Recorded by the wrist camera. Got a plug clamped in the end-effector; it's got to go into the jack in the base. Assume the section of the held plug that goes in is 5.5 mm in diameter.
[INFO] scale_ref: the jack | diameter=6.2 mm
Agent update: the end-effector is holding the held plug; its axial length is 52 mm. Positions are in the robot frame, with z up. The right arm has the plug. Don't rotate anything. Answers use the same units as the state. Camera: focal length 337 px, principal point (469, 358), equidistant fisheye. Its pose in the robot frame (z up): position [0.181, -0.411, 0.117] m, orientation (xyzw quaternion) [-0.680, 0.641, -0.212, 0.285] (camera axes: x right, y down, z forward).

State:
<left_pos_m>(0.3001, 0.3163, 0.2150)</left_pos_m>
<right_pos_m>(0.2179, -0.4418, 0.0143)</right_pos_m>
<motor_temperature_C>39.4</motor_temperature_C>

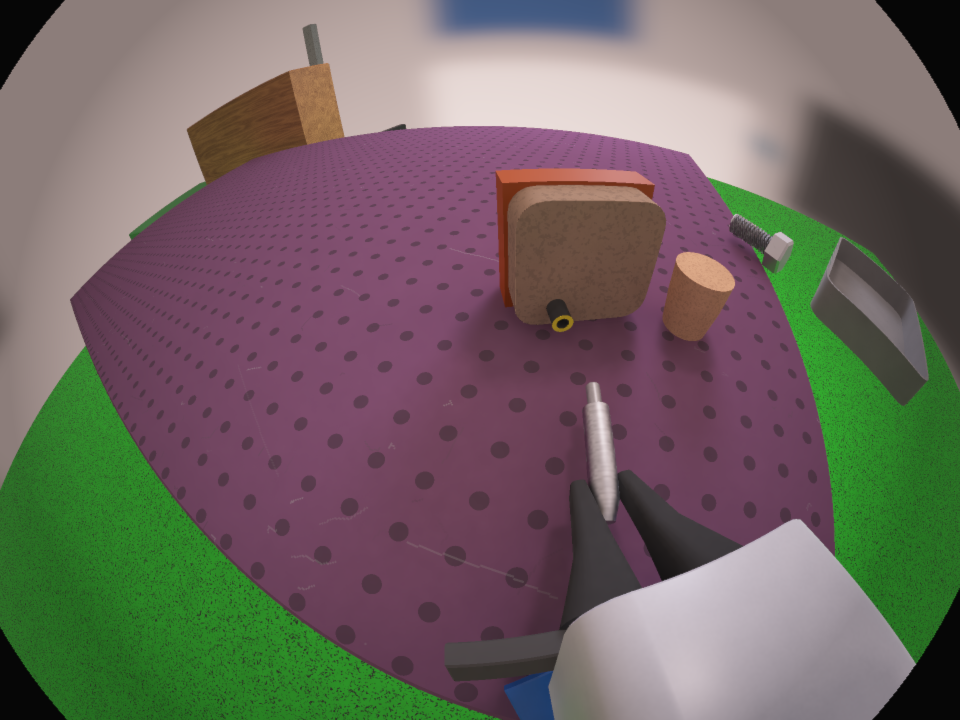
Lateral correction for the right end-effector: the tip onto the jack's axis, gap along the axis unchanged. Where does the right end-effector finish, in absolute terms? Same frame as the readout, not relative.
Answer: (0.2177, -0.4408, 0.0109)
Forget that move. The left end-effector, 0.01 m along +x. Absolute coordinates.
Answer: (0.3101, 0.3163, 0.2150)
